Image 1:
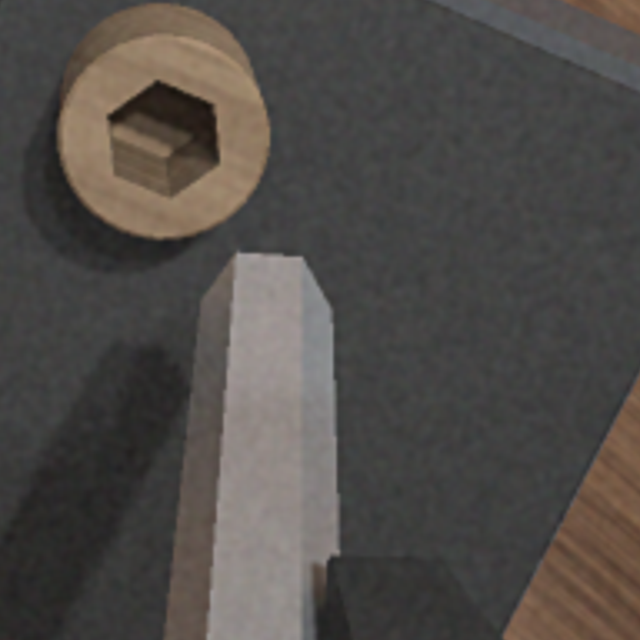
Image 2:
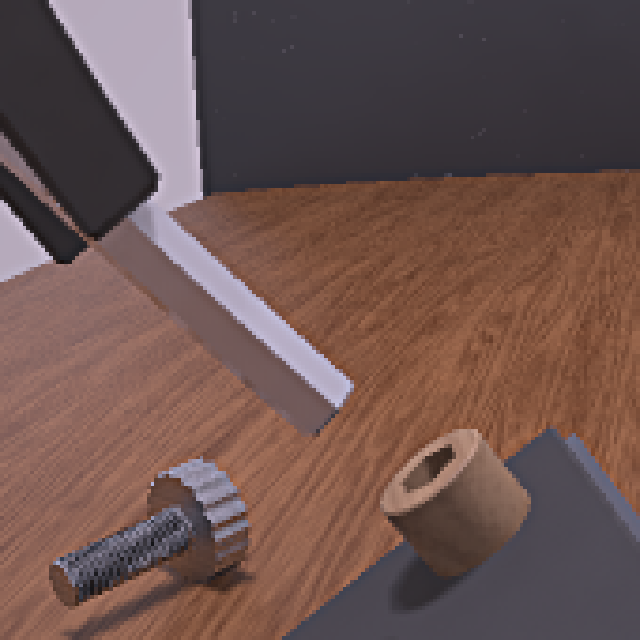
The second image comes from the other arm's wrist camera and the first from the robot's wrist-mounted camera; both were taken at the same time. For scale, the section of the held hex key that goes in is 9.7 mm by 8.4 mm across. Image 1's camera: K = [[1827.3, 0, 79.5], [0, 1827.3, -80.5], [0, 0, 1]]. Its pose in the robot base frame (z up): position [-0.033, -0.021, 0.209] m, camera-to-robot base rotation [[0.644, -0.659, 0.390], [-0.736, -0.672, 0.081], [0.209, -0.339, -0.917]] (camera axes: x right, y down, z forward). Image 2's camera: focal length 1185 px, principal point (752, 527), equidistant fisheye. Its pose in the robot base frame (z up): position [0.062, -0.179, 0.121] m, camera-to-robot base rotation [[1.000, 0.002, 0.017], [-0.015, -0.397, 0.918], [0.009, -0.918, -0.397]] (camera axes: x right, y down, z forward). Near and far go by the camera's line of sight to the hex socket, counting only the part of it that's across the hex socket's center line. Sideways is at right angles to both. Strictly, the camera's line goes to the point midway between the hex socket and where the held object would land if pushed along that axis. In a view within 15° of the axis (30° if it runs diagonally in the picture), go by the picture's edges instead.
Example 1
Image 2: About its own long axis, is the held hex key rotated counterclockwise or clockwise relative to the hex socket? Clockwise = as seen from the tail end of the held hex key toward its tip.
counterclockwise
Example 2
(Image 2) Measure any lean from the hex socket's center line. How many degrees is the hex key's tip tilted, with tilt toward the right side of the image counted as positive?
8.8°
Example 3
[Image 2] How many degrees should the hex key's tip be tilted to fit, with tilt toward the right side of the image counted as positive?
-8.8°
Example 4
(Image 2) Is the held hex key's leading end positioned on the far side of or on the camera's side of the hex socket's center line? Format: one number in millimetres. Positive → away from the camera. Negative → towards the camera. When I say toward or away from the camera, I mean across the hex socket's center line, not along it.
-8.8
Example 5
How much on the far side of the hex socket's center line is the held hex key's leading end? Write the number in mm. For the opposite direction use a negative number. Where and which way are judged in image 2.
-8.8
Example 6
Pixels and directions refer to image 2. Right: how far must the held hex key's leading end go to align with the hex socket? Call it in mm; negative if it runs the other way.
+5.1
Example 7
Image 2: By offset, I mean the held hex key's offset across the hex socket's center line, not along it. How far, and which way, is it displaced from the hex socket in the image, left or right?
5.1 mm left
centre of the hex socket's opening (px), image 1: (163, 139)
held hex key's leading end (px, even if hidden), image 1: (266, 301)
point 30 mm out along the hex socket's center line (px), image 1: (180, 268)
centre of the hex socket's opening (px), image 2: (427, 469)
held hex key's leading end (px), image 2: (331, 413)
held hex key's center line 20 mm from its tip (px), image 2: (217, 310)
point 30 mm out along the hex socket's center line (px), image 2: (295, 306)
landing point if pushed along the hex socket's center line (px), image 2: (413, 510)
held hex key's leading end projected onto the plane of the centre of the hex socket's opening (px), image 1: (247, 223)
